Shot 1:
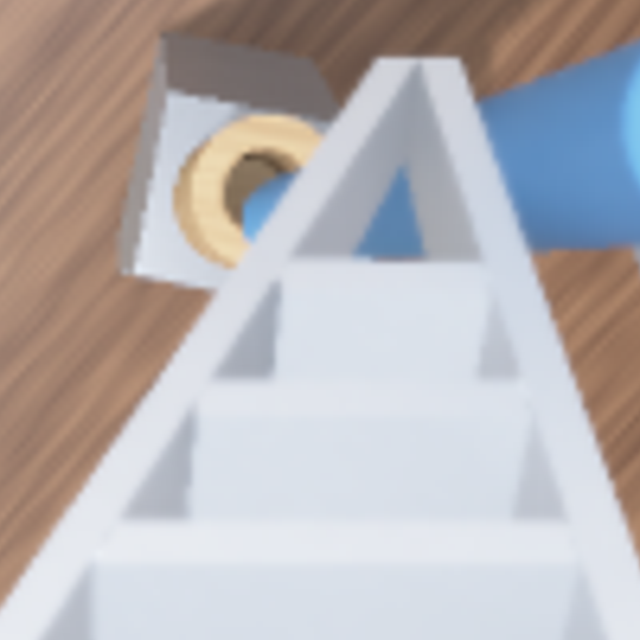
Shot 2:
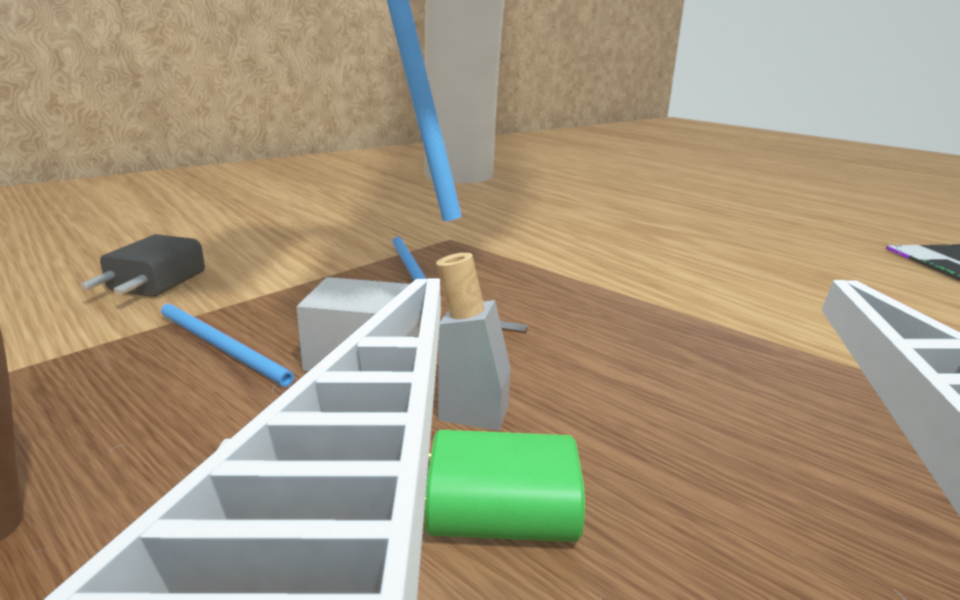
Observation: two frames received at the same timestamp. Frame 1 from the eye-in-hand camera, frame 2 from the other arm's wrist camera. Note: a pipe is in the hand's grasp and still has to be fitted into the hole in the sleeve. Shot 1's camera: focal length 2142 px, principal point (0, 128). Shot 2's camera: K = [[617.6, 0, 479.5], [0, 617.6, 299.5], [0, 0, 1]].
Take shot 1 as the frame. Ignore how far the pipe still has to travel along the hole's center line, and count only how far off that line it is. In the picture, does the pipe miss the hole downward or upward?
It misses downward in the picture.
